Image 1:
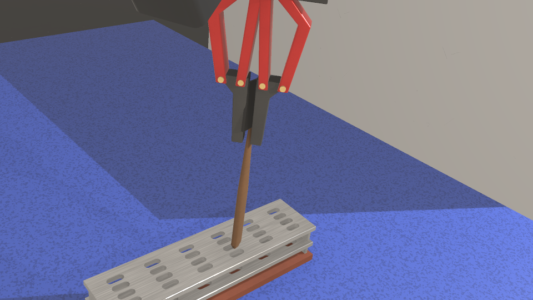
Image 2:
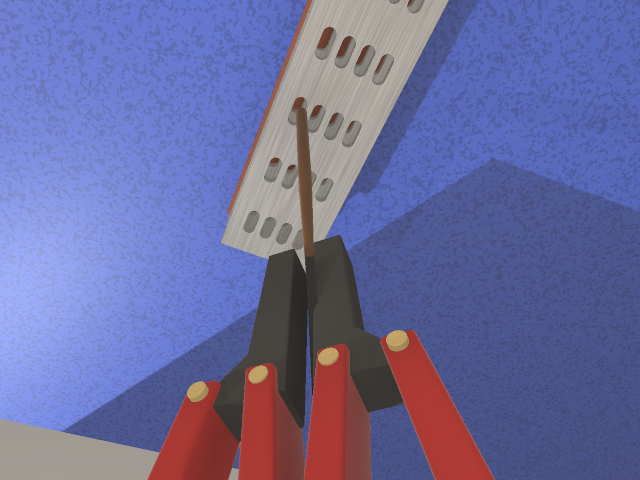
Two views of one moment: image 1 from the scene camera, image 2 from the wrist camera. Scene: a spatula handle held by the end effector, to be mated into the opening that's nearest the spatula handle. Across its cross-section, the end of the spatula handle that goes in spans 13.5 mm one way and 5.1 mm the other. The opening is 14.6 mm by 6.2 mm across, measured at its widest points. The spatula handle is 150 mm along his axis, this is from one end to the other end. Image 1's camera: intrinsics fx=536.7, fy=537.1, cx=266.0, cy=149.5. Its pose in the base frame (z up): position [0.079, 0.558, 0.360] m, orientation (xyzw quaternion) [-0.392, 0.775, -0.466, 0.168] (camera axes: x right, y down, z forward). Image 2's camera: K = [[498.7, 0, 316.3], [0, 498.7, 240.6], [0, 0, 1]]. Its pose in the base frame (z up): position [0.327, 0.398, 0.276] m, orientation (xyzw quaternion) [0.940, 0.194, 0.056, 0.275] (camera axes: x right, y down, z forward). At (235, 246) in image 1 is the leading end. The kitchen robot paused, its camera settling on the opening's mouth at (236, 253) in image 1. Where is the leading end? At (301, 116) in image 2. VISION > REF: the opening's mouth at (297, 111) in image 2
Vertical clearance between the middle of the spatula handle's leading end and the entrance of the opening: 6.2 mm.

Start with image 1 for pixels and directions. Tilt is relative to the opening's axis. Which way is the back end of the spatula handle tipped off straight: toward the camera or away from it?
The back end is tipped away from the camera.
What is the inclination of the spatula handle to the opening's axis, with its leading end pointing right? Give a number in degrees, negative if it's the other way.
-1
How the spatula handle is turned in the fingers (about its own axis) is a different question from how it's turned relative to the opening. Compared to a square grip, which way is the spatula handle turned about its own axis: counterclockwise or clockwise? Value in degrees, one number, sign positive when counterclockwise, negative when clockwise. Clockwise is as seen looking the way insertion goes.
-18
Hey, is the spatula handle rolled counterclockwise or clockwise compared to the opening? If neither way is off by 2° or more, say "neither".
Counterclockwise
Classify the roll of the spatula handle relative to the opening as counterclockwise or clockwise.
Counterclockwise
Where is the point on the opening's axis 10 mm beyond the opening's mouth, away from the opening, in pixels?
(237, 244)
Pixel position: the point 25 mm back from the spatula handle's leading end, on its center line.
(238, 221)
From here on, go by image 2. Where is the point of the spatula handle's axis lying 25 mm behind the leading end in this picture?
(303, 144)
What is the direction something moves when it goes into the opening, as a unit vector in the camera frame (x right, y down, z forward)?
[0.00, -0.54, 0.84]
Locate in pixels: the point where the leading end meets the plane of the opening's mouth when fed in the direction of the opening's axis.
(301, 112)
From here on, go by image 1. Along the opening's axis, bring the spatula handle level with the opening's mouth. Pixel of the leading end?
(235, 251)
